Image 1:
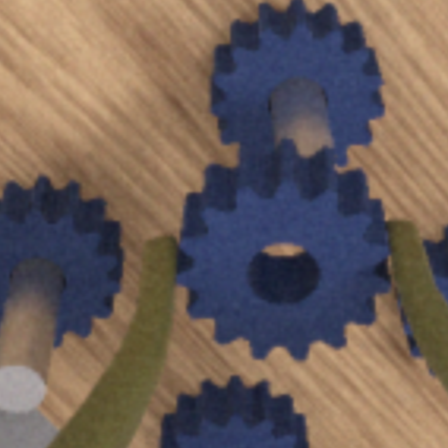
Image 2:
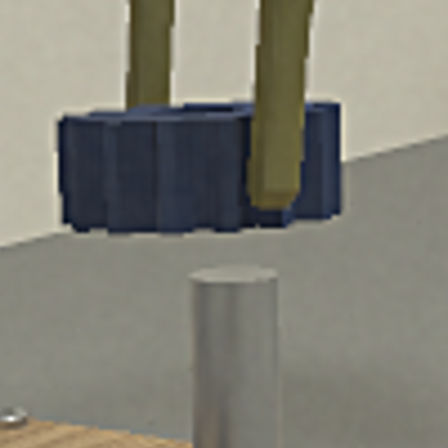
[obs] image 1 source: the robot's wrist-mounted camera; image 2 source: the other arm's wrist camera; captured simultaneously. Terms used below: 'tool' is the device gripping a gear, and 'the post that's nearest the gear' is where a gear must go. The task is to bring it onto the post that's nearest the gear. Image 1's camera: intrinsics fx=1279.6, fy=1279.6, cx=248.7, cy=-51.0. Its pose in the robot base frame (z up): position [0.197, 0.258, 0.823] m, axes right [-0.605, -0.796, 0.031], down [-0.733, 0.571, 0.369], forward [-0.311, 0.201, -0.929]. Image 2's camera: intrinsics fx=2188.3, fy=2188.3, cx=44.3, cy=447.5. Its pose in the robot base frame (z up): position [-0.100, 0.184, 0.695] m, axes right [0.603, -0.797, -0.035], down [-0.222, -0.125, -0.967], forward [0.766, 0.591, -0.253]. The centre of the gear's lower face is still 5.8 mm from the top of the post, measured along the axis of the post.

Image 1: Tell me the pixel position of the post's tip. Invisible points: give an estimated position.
[310, 194]
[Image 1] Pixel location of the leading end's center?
[282, 227]
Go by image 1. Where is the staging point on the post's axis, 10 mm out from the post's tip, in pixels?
[315, 230]
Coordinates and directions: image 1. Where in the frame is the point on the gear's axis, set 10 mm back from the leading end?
[283, 267]
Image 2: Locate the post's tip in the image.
[233, 274]
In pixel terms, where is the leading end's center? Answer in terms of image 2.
[201, 217]
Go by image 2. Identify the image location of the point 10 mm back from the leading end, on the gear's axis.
[197, 127]
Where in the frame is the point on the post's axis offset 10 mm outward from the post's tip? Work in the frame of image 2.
[232, 184]
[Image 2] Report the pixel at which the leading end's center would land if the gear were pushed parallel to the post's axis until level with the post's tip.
[202, 269]
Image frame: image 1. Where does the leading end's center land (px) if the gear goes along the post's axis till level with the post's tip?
[280, 206]
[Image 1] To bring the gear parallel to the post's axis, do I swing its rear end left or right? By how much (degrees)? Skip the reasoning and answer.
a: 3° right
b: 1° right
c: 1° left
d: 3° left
a
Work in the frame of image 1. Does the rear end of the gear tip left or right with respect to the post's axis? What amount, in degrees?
Left, 3°
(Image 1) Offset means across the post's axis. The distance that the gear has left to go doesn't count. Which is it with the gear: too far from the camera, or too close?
Too far from the camera, 1.5 mm.
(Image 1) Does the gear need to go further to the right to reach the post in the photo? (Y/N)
Y
